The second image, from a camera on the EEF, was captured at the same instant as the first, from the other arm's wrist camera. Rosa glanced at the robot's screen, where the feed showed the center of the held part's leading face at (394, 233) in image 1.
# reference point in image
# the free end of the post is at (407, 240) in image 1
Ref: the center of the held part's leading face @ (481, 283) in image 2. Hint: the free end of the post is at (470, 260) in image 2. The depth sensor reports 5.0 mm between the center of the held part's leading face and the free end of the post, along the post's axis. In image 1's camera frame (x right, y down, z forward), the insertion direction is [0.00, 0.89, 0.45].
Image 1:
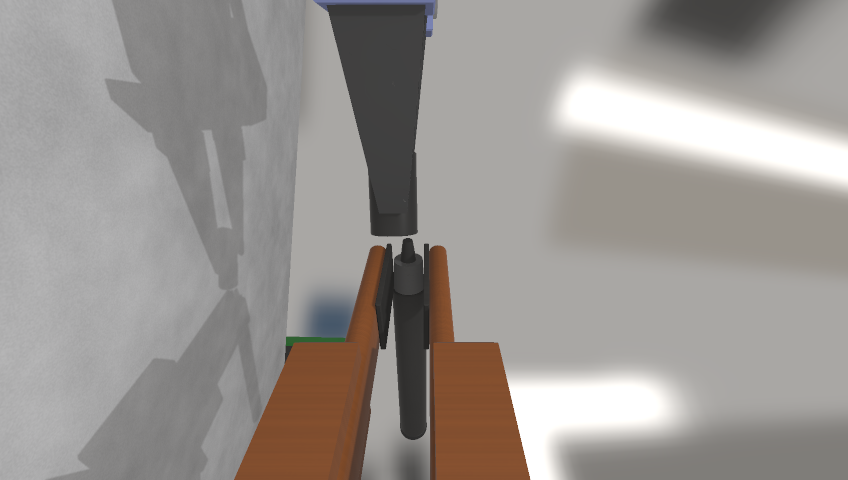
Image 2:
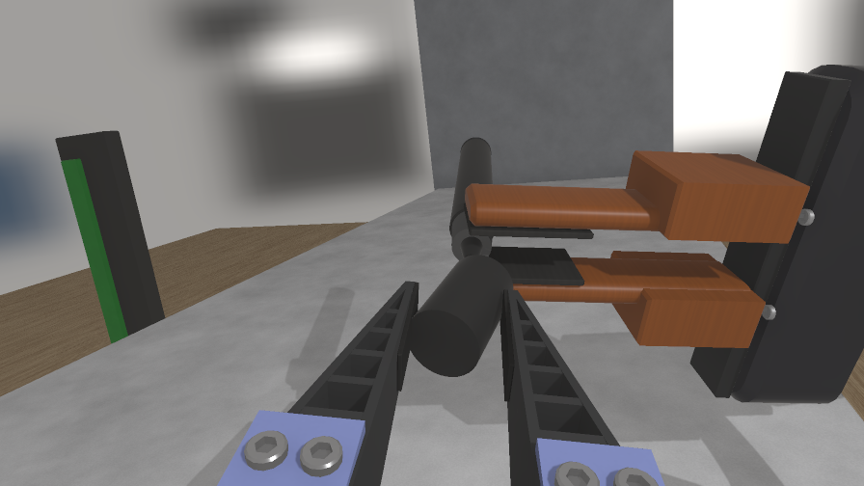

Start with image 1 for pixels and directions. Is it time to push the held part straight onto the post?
No. Tilt the held part's tail end 18° nearer to the camera, pivoting on its leading end. Move the held part 5.5 mm to the right and 3.3 mm further from the camera. Then slide it straight on.
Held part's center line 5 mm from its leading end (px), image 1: (394, 221)
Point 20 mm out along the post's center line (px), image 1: (406, 196)
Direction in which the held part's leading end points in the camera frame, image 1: [0.01, 0.99, 0.16]
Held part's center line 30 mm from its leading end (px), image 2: (445, 338)
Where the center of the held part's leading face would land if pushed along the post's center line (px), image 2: (481, 275)
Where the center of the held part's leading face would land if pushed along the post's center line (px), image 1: (395, 244)
